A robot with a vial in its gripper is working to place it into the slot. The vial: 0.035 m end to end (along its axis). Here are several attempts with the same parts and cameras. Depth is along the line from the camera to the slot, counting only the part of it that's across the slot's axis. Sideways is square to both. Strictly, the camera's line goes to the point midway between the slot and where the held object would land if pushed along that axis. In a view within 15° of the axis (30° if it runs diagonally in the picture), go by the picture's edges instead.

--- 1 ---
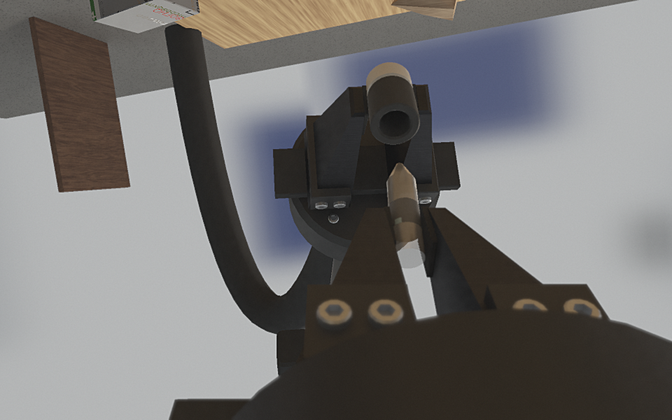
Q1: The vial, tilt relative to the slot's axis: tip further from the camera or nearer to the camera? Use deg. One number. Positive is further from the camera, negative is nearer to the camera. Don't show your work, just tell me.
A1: -2.7
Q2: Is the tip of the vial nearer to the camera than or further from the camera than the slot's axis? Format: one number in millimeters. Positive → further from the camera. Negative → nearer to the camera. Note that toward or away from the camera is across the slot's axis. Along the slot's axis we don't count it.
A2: 4.0
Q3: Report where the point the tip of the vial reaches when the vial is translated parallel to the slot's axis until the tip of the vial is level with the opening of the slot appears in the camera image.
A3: x=394, y=135

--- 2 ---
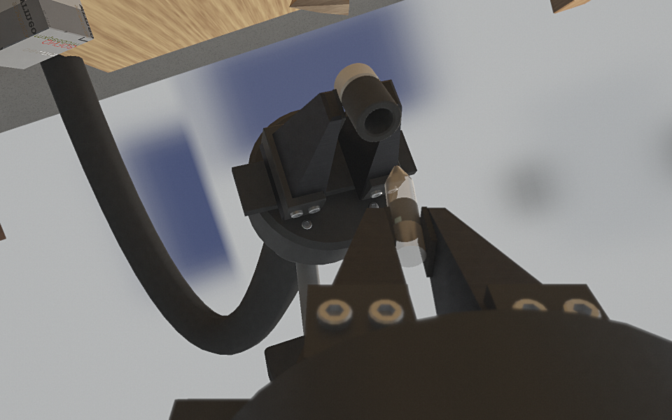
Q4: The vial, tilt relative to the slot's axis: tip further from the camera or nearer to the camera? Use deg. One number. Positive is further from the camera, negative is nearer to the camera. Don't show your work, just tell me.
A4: 8.0
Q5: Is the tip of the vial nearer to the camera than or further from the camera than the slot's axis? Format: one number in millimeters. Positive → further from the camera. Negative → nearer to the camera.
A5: 1.5
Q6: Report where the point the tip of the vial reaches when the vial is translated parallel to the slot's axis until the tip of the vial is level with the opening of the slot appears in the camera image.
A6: x=373, y=130

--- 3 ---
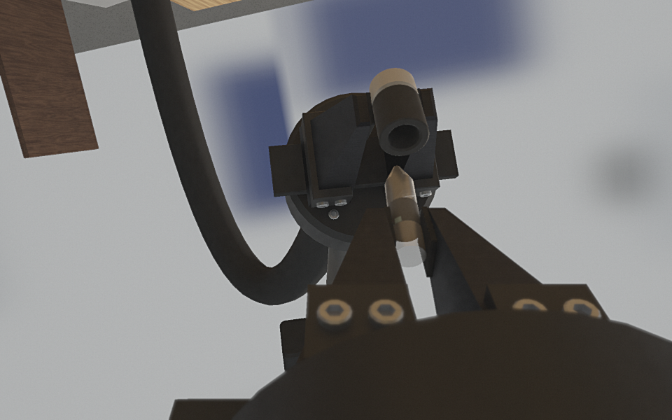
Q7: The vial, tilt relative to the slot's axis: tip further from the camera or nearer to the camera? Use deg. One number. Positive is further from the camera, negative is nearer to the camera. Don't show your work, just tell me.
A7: 6.6
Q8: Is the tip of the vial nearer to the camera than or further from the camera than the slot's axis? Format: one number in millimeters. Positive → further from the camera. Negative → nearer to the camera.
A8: 1.9
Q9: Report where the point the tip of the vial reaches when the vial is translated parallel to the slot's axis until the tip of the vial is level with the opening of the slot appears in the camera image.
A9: x=391, y=145

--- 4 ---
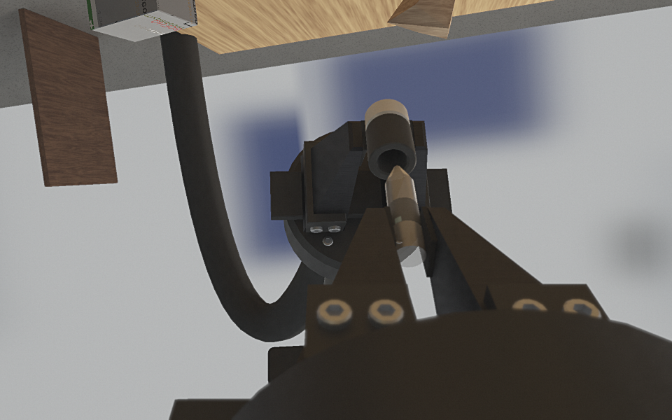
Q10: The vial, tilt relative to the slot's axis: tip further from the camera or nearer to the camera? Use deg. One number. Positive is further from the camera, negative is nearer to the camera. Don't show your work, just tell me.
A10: 0.0
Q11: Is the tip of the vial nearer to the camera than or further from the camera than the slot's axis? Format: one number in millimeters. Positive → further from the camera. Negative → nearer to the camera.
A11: -6.4
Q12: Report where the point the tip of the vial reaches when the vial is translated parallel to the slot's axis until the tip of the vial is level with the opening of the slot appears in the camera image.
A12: x=393, y=146

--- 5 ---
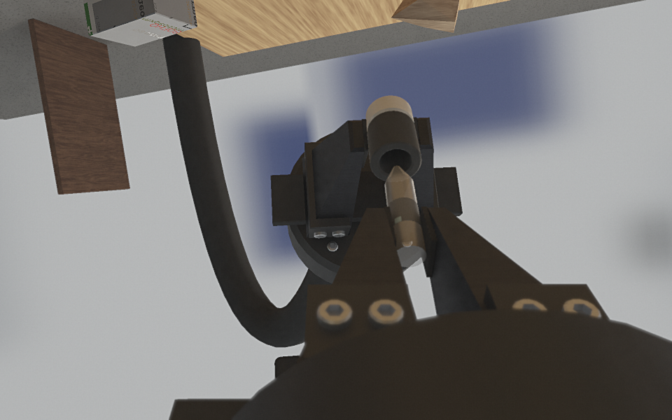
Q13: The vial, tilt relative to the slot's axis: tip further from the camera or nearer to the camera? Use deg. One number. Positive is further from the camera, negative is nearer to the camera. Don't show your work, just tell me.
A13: 0.0
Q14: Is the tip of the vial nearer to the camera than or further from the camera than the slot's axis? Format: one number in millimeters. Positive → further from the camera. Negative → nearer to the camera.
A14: 0.0
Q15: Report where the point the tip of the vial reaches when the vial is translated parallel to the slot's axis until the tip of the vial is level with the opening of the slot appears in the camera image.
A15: x=395, y=163
